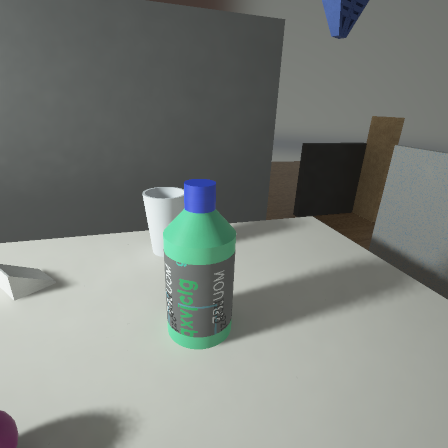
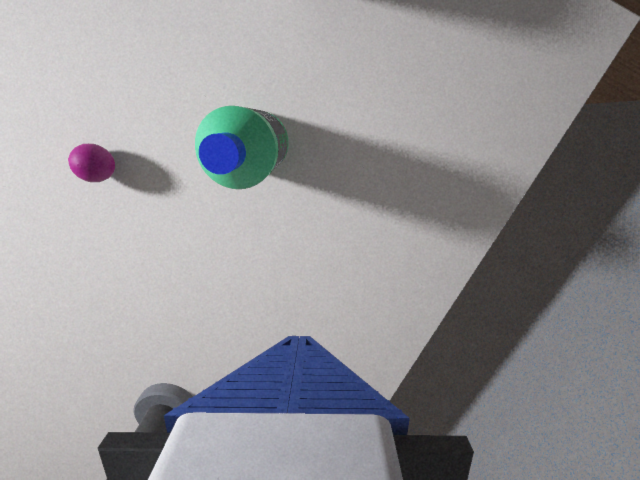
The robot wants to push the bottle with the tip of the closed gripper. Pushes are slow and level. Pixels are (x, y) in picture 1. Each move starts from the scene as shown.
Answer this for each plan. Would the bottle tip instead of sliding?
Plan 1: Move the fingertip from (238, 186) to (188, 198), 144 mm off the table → Yes.
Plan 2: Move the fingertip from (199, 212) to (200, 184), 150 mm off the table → Yes.
